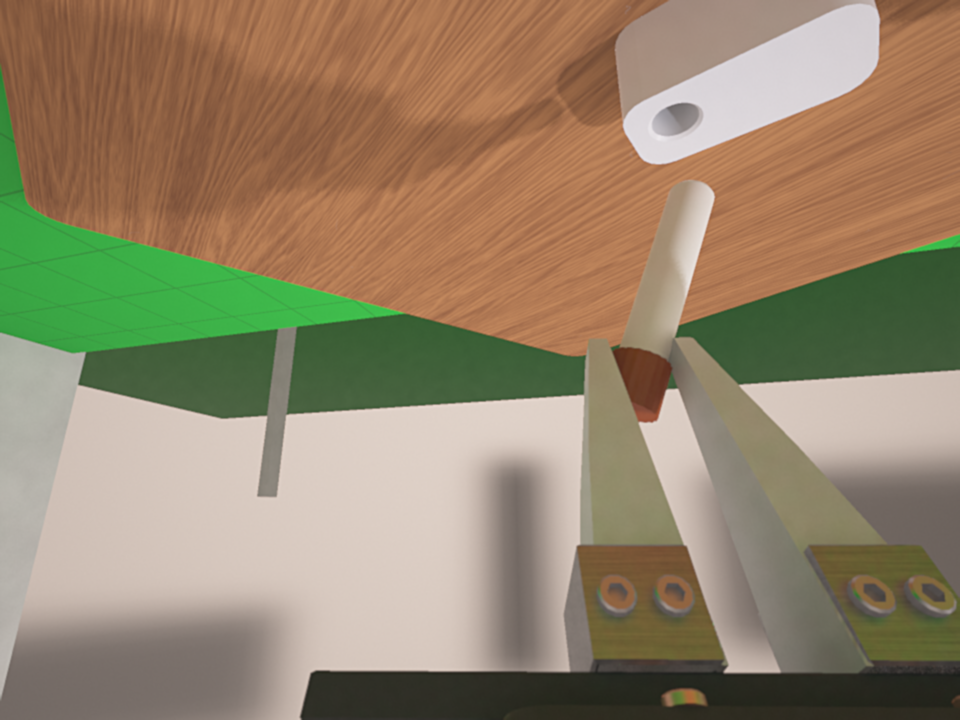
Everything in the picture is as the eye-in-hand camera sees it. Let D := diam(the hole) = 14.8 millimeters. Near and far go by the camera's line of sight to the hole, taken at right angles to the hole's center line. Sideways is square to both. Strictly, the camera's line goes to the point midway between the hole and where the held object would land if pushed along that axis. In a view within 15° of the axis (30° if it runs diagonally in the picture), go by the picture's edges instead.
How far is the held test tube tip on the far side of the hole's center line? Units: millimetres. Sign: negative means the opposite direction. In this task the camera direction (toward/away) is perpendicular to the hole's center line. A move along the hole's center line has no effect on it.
-4
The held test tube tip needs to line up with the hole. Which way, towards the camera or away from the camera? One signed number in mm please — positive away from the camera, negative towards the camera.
4
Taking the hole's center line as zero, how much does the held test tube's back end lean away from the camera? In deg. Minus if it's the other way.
-11
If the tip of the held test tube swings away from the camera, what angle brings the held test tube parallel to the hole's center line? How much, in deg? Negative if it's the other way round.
-11
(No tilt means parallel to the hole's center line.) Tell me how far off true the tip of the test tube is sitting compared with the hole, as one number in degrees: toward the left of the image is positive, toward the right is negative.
-19°
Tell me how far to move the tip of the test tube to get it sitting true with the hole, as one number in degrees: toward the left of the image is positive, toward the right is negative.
19°
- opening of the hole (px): (675, 122)
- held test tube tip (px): (691, 193)
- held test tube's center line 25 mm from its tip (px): (671, 262)
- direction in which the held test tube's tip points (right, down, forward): [0.36, -0.89, 0.29]
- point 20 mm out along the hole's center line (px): (682, 174)
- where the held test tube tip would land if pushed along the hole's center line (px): (679, 112)
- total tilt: 21°
